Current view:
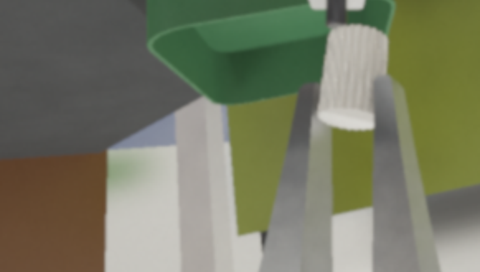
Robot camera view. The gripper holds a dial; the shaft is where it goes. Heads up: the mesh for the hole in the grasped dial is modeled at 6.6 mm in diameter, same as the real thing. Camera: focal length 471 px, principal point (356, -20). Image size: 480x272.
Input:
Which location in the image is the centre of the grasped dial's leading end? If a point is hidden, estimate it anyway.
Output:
(358, 39)
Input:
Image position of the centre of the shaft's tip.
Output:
(336, 26)
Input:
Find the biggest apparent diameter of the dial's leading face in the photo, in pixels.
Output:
55 px
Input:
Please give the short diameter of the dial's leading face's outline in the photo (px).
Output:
25 px
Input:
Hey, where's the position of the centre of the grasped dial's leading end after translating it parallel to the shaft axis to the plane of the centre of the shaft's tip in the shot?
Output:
(358, 27)
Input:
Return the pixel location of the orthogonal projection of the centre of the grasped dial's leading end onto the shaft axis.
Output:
(335, 37)
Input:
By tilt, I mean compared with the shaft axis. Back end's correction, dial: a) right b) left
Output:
a
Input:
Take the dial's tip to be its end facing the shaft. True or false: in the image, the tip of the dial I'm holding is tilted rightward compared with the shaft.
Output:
True
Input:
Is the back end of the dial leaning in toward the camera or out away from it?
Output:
toward
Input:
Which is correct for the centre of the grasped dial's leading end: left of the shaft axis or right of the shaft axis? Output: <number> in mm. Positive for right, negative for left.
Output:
6
